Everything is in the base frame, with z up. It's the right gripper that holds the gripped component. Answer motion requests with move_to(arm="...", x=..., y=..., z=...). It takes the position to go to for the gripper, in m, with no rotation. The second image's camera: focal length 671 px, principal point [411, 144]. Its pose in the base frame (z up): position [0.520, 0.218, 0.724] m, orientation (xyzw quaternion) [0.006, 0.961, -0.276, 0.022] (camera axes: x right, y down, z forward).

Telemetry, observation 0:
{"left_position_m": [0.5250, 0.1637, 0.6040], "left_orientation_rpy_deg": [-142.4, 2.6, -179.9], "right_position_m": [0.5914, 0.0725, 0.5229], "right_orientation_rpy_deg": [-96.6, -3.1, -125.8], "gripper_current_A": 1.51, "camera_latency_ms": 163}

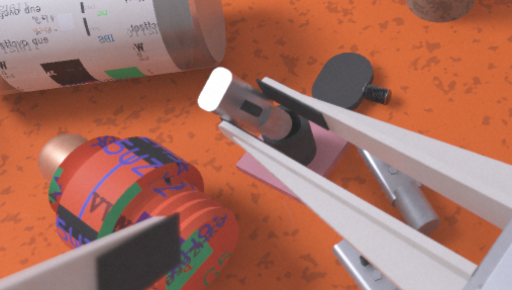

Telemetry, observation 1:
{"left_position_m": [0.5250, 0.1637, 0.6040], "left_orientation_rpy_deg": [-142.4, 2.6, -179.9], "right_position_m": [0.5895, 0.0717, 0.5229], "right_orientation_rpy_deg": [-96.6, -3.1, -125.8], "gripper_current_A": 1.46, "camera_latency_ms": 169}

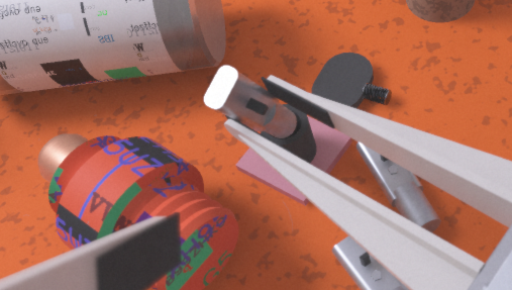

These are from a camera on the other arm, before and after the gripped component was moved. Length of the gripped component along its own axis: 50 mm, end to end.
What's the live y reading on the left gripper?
0.1637

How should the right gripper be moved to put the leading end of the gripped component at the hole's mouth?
move_to(arm="right", x=0.5903, y=0.0689, z=0.5186)
